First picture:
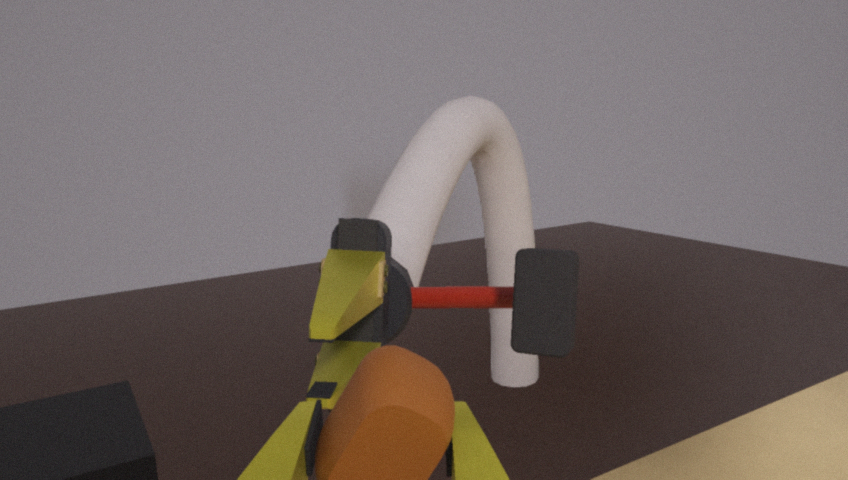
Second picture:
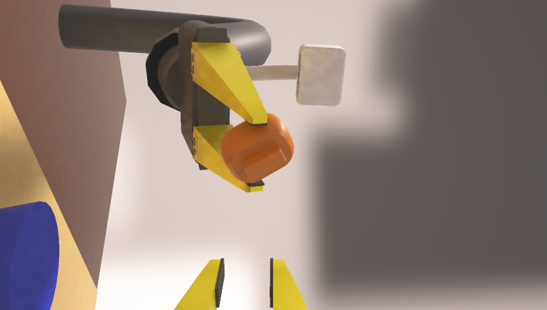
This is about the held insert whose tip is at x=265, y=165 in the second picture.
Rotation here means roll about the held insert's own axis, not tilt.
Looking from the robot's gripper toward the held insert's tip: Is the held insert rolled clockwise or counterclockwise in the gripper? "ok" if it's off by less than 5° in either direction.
clockwise

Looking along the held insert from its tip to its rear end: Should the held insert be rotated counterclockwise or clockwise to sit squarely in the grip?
clockwise

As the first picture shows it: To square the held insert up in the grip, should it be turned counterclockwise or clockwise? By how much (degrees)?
counterclockwise, 30.2°

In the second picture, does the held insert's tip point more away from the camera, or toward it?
toward

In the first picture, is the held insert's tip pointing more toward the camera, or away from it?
away
